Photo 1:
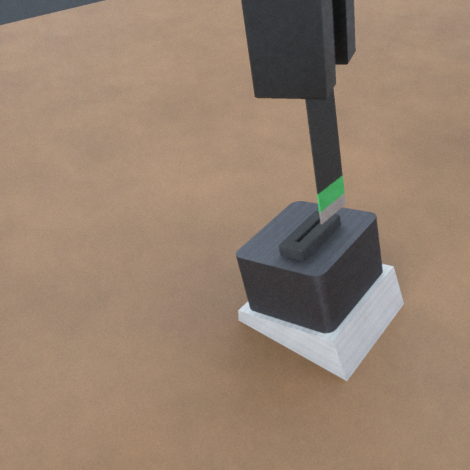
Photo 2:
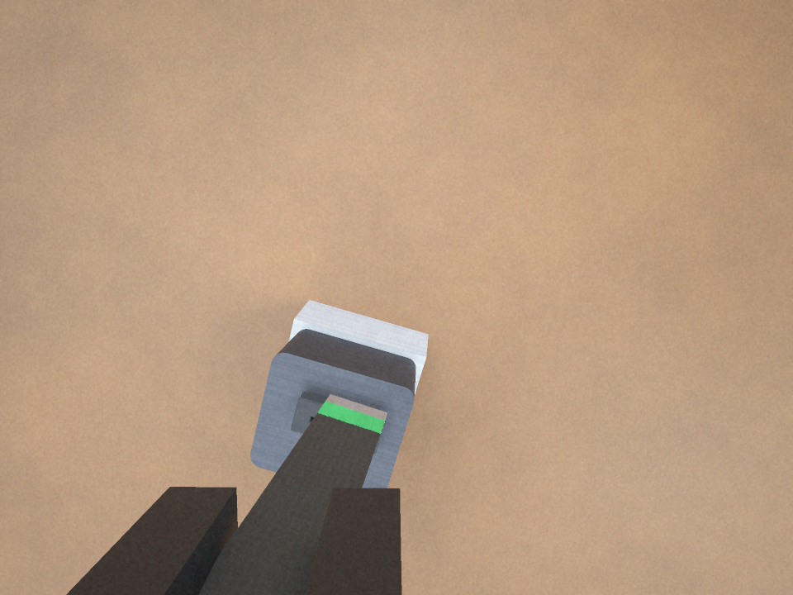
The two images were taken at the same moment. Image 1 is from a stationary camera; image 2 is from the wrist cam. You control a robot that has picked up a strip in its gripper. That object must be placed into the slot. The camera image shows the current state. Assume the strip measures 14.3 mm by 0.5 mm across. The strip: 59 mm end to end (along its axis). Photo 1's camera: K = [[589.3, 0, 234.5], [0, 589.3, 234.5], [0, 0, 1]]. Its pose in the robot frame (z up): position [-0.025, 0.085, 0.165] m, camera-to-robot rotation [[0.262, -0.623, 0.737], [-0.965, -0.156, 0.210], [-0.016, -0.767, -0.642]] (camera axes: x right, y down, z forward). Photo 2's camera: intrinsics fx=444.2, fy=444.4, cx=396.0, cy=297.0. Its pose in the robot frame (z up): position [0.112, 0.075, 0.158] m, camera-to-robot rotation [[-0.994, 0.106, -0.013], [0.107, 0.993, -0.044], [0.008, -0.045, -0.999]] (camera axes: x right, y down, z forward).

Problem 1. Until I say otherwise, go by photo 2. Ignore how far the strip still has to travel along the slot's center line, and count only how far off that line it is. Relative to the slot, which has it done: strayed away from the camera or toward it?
toward
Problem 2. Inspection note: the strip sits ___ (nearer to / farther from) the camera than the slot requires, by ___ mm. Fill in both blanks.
Nearer to, 13.7 mm
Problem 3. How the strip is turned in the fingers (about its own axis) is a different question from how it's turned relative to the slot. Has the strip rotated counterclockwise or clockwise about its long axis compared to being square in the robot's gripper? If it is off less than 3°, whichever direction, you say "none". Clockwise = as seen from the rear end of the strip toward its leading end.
Clockwise
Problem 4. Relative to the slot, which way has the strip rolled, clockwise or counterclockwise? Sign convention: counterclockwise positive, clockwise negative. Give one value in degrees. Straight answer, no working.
-0.1
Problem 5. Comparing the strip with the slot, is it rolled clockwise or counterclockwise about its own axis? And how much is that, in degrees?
Clockwise, 0.1°
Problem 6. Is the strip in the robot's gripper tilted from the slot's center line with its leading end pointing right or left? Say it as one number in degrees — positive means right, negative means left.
3.9
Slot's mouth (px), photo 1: (309, 229)
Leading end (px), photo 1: (333, 213)
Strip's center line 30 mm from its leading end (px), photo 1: (322, 121)
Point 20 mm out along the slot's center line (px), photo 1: (299, 176)
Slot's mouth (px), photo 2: (337, 427)
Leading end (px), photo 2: (358, 404)
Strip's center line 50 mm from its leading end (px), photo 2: (275, 568)
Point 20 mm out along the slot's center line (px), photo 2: (319, 470)
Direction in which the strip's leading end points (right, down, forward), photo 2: [0.13, -0.18, 0.97]
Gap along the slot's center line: 10.8 mm
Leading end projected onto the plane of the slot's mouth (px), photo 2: (364, 386)
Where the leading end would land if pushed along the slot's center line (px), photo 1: (338, 242)
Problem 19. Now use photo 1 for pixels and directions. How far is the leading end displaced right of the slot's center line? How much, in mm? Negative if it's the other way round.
8.4
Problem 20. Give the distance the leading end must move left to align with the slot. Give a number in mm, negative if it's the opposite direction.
8.4
